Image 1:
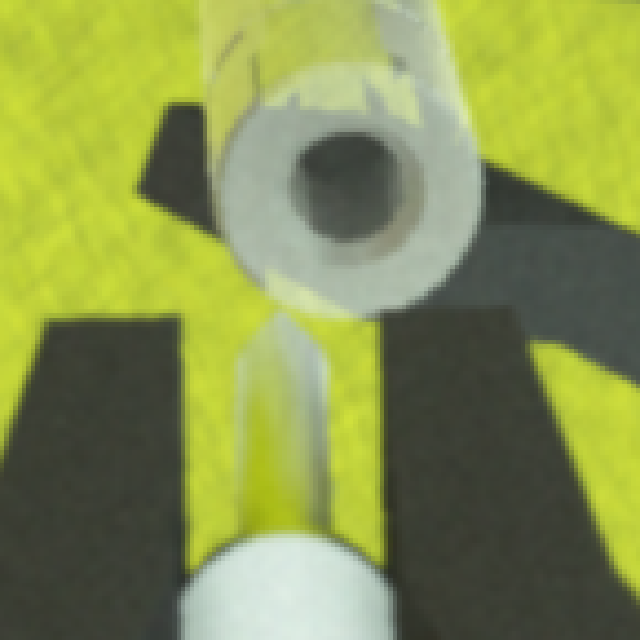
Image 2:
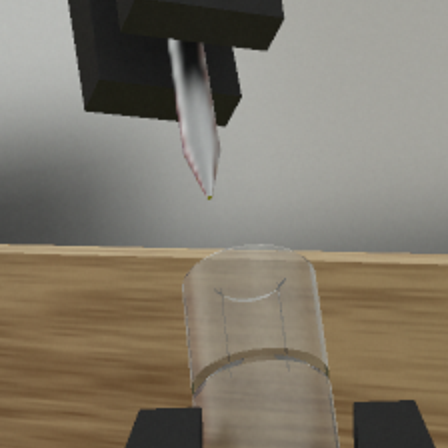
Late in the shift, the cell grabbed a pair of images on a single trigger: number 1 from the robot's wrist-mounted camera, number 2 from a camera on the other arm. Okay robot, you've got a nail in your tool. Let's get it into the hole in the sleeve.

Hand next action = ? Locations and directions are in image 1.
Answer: Tilt the nail's tail end 2° right, pivoting on its tip. Shift the nail 3.9 mm right and 1.2 mm toward the camera. Then guide it straight in.
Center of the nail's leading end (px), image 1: (280, 317)
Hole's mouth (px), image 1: (348, 193)
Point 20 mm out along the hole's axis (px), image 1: (374, 347)
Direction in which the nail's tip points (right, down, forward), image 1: [-0.03, -0.23, 0.97]
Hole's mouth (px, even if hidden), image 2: (248, 278)
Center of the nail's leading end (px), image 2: (209, 197)
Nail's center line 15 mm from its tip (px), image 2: (191, 84)
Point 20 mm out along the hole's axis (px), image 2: (229, 114)
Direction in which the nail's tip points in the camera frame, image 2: [0.18, 0.78, -0.60]
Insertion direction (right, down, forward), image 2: [0.13, 0.80, -0.59]
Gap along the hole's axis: 11.8 mm
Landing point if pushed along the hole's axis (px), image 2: (219, 297)
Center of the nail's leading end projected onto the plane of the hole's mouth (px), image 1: (270, 228)
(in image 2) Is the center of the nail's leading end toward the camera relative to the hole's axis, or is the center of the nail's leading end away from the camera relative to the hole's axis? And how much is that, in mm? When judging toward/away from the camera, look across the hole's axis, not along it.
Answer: Away, 2.8 mm
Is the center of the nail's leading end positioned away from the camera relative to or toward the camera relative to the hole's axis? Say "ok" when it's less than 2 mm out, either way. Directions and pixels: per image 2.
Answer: Away
